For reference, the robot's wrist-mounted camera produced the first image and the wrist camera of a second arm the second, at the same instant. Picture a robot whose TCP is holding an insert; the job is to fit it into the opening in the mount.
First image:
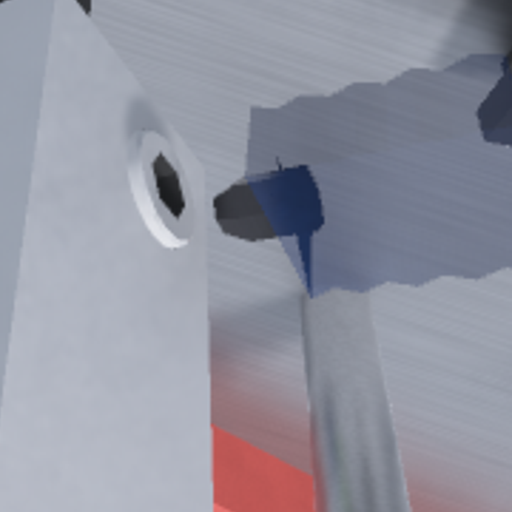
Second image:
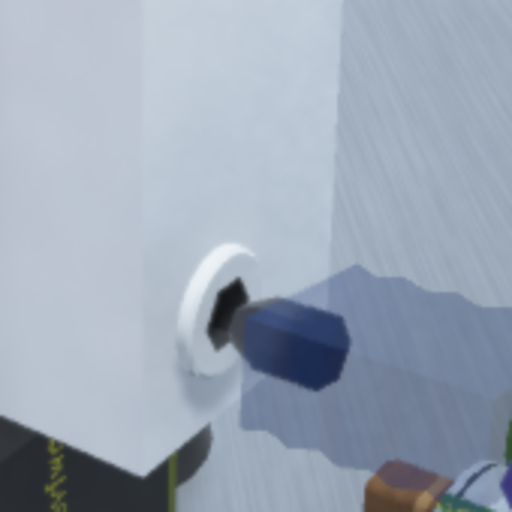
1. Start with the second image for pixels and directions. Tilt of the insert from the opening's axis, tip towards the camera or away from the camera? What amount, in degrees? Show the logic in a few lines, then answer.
If it were straight, the insert would be seen about 64° from end-on
It's seen about 60° from end-on
Its tail end leans 64 - 60 = 4° towards the camera, so its tip points away from the camera
So: away, 4°
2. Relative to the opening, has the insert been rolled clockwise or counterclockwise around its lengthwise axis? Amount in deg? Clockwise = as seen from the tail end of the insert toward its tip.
clockwise, 7°
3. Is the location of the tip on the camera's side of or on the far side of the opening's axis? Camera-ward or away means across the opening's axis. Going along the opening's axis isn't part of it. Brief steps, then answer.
The second image: tip at [241, 324], opening at [228, 314]
The first image: tip at [220, 213], opening at [168, 185]
Let g be the gap along the axis, d the offset away from the second image's camera, and s the offset downward in the second image
s ≈ 0.5 mm
In the second image it looks 1.4 mm out along the axis: 0.89 g + 0.45 d = 1.4
In the first image it looks 4.2 mm across the axis (down is positive): -0.98 d - 0.21 s = 4.2
Solving: g = 3.8 mm, d = -4.4 mm
So: camera's side
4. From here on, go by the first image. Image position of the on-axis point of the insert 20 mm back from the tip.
[437, 175]
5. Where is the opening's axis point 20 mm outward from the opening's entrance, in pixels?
[369, 128]
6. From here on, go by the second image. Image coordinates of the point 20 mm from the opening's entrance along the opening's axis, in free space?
[429, 385]
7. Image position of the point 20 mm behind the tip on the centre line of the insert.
[447, 393]
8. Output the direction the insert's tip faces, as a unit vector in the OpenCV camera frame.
[-0.69, -0.20, 0.70]
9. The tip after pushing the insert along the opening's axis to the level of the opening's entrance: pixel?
[205, 312]
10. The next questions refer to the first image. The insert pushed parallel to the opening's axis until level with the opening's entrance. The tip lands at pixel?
[186, 222]
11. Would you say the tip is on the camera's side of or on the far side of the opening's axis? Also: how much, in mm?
far side, 1.5 mm
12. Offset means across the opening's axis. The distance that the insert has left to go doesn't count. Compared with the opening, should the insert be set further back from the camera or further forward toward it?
Further forward
